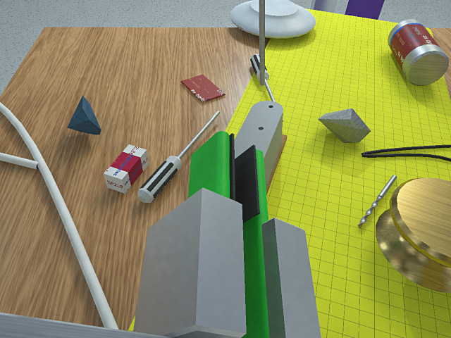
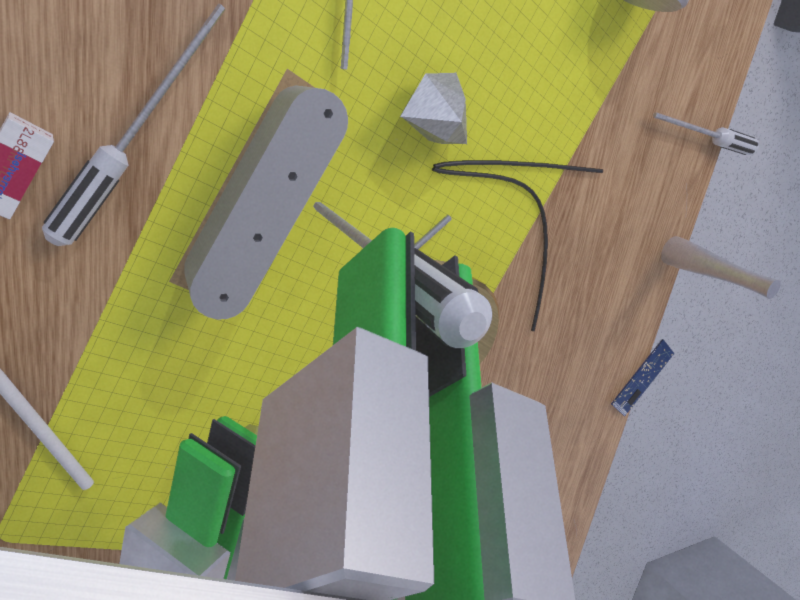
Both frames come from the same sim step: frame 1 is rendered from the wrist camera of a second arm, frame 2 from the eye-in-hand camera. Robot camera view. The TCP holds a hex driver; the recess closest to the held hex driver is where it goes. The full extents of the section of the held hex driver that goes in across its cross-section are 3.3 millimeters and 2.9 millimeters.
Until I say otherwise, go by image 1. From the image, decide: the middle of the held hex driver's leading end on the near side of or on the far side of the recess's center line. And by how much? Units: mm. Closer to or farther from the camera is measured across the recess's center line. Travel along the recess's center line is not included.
4 mm to the near side
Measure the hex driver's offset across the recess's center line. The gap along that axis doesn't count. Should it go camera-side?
No.
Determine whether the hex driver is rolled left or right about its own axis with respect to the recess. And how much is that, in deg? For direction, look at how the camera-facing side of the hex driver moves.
Unclear from this view: somewhere between 19° left and 10° right. A closer look or another angle would help.
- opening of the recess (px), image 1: (260,128)
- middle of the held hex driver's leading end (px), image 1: (262,84)
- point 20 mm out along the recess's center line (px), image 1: (260,104)
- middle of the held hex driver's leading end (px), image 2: (317,205)
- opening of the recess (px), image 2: (292,176)
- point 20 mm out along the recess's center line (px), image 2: (304,184)
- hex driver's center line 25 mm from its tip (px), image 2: (338,221)
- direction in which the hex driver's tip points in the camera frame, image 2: [-0.39, -0.33, 0.86]
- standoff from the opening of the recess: 38 mm
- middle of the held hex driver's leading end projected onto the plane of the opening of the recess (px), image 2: (293,187)
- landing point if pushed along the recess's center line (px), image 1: (262,131)
